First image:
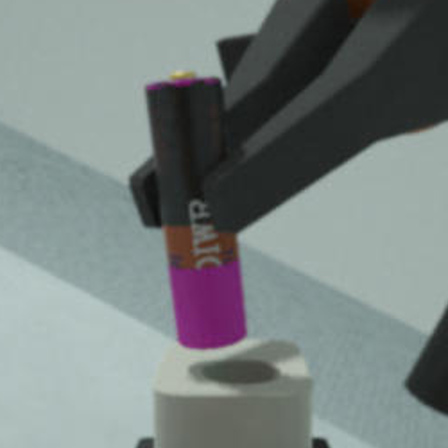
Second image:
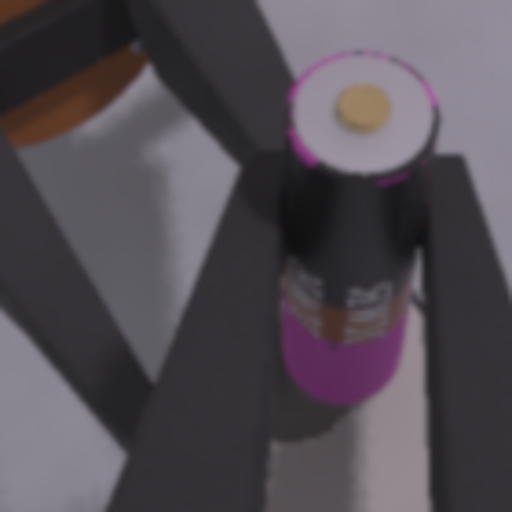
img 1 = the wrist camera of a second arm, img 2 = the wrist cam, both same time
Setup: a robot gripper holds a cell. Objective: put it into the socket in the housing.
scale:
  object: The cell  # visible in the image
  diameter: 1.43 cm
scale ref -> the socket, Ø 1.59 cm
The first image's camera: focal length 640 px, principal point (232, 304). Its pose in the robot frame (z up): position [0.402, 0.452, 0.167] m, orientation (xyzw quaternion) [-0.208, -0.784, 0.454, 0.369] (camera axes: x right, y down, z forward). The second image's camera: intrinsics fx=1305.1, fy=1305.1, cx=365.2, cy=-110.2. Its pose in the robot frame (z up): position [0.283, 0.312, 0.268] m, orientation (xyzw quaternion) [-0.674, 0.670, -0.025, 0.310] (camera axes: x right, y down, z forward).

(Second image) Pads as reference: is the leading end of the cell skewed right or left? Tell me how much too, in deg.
2 degrees left

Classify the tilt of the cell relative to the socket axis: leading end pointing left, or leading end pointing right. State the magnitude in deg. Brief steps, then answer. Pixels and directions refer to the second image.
Leading end at (342, 346)
50 mm back along its center line: (363, 111)
If it were straight, that would be at (343, 172)
The difference has a component of 24.7 px right
At about 11.02 px/mm, that's 24.7 / 11.02 = 2.2 mm
Its rear end leans asin(2.2 / 50) = 3° that way, so its leading end points left
Answer: 3 degrees left

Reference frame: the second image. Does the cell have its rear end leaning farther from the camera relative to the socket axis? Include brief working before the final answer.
If it were straight, the cell would be seen about 17° from end-on
It's seen about 24° from end-on
Its rear end leans 24 - 17 = 7° farther from the camera, so its leading end points closer to the camera
Answer: Yes

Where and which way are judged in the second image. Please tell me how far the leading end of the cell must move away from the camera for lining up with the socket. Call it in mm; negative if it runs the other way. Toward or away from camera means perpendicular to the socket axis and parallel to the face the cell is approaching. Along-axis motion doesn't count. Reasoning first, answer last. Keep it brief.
The second image: leading end at (342, 346), socket at (292, 374)
The first image: leading end at (212, 338), socket at (242, 371)
Let g be the gap along the axis, d the offset away from the second image's camera, and s the offset to the right in the second image
s ≈ 6.3 mm
In the second image it looks 2.3 mm out along the axis: 0.28 g + 0.96 d - 0.06 s = 2.3
In the first image it looks 6.6 mm out along the axis: 0.95 g - 0.26 d + 0.15 s = 6.6
Solving: g = 6.2 mm, d = 1.0 mm
Answer: -1.0
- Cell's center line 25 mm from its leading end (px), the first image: (198, 217)
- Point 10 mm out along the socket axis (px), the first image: (242, 322)
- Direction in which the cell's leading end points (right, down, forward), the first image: [0.10, 0.95, 0.28]
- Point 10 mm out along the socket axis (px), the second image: (289, 349)
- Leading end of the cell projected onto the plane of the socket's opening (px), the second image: (342, 362)
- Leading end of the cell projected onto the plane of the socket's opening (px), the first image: (213, 367)

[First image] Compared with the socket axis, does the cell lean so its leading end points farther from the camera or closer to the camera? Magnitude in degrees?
5 degrees farther
